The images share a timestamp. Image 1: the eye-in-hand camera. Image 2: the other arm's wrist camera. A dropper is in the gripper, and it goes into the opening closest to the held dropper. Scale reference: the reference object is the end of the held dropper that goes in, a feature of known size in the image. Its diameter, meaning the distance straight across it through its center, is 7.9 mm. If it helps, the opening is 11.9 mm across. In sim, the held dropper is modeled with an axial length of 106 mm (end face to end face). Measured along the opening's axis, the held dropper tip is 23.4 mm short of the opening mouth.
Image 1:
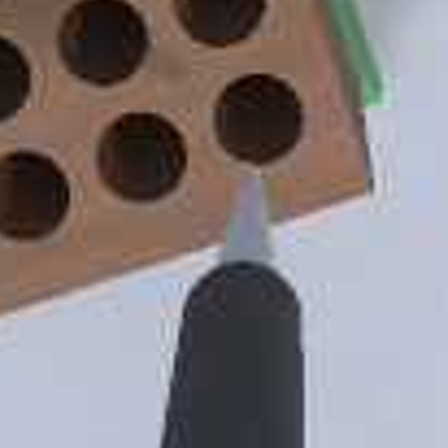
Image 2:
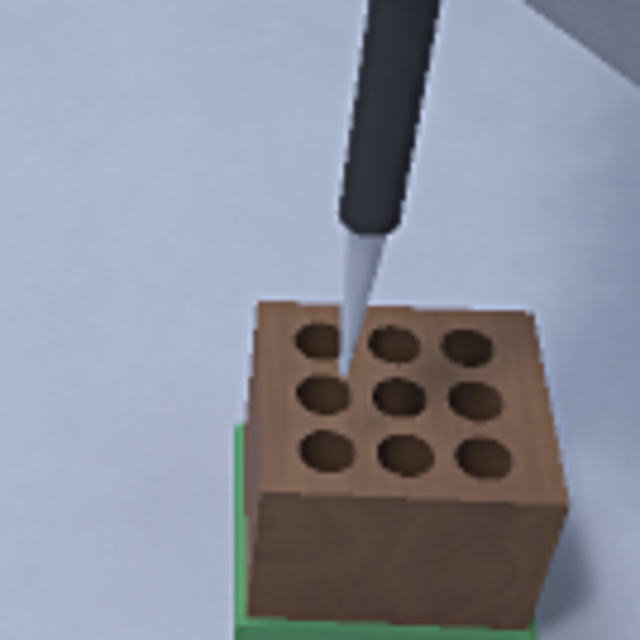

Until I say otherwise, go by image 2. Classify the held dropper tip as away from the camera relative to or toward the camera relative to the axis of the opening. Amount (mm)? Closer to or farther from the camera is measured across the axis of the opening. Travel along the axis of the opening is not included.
Toward, 0.1 mm
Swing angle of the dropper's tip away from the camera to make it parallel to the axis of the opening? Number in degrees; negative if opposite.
0
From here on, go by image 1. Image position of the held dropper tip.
(253, 174)
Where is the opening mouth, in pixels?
(258, 119)
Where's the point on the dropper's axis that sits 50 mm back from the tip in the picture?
(238, 374)
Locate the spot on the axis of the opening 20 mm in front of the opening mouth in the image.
(254, 171)
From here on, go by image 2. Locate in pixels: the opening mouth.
(327, 451)
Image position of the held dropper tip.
(343, 373)
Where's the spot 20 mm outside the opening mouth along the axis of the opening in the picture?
(337, 384)
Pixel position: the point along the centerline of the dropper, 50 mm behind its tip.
(377, 170)
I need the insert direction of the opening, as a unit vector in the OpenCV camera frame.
[-0.01, 0.69, 0.72]
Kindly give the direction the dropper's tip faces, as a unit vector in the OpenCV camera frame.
[-0.01, 0.69, 0.72]
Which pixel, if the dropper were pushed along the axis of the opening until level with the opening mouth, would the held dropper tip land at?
(330, 452)
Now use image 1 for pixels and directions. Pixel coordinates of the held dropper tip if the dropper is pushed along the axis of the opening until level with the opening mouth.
(258, 113)
